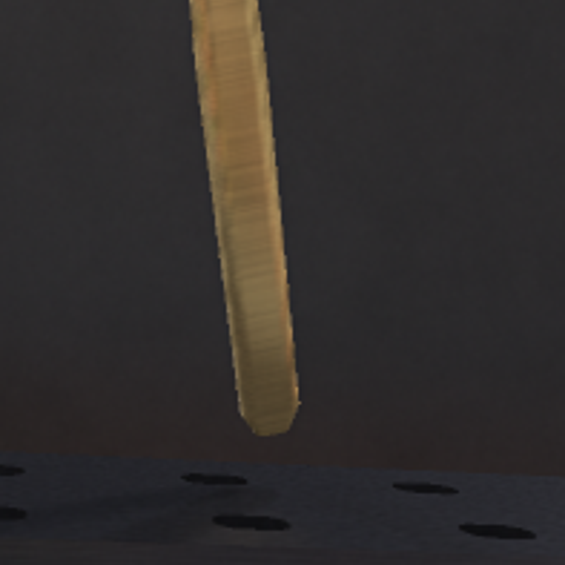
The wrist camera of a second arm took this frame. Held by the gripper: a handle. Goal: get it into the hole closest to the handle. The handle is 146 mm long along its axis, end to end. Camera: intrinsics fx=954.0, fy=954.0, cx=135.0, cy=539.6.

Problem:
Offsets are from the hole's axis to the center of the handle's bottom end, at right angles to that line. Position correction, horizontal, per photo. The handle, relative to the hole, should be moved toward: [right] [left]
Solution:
Left

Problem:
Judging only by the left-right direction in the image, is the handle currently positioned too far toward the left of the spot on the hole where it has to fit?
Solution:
No

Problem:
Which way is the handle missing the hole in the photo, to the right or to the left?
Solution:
It's missing it to the right.

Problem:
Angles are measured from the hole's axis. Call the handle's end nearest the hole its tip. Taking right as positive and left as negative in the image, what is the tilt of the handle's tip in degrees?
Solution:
12.3°

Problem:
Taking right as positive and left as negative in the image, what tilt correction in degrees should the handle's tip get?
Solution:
-12.3°

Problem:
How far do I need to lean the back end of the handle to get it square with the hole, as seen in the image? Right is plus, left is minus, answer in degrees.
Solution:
12.3°

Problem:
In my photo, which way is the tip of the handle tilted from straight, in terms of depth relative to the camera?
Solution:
Away from the camera
